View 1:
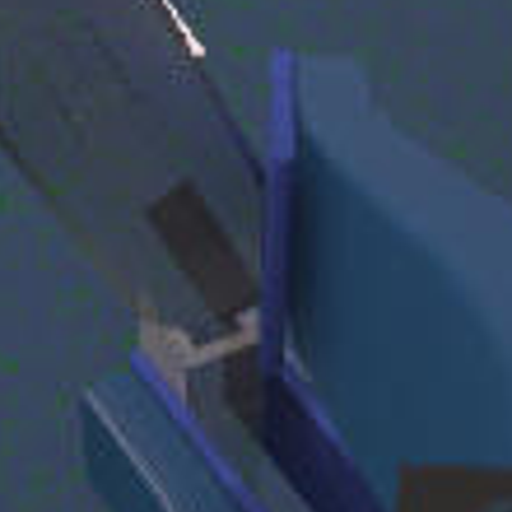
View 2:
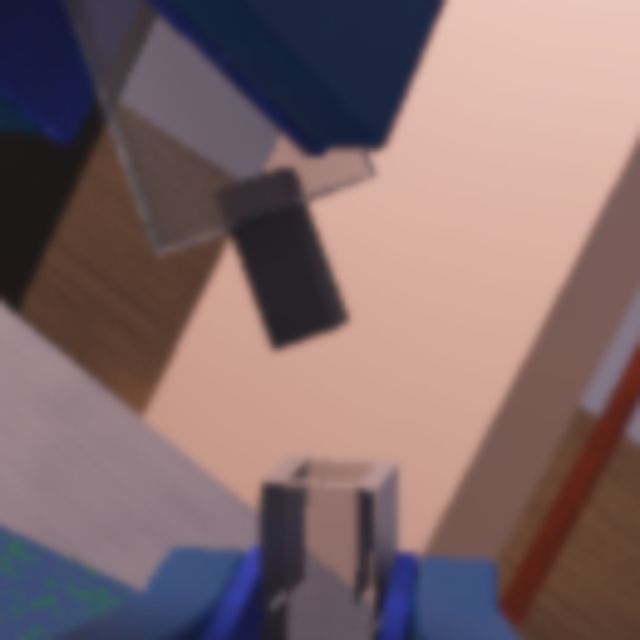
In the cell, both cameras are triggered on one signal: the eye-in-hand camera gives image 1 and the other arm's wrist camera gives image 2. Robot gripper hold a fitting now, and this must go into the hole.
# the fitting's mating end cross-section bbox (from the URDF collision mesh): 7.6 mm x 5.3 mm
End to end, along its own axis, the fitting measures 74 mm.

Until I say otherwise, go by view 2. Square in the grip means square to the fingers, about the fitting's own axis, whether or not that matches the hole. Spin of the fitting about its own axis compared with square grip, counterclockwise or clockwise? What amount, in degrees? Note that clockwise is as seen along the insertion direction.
counterclockwise, 31.9°
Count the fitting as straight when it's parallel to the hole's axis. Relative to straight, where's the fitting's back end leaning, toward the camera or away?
It's leaning away from the camera.
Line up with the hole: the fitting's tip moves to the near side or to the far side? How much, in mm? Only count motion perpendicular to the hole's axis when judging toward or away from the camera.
far side, 6.1 mm
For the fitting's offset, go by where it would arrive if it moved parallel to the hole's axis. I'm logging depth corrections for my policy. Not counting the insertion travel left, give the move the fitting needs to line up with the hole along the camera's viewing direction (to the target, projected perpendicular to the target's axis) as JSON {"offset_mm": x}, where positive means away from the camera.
{"offset_mm": 6.1}
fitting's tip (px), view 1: (228, 286)
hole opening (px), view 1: (204, 312)
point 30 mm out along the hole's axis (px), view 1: (210, 123)
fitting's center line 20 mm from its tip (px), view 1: (158, 186)
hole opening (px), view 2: (331, 471)
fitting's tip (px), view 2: (312, 337)
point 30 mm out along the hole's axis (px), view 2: (338, 111)
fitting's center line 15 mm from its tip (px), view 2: (248, 160)
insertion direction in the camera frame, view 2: [-0.02, 1.00, 0.07]
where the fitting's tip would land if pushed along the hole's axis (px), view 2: (309, 486)
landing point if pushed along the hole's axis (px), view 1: (224, 357)
